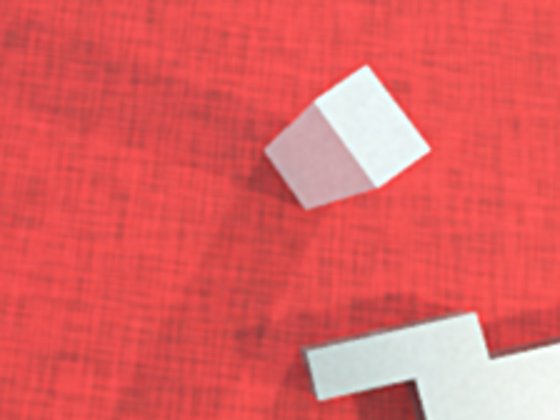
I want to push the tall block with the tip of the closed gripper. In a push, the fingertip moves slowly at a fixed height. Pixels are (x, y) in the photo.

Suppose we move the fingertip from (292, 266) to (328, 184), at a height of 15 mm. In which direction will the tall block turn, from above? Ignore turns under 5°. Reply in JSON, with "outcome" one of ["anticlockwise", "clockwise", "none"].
{"outcome": "anticlockwise"}
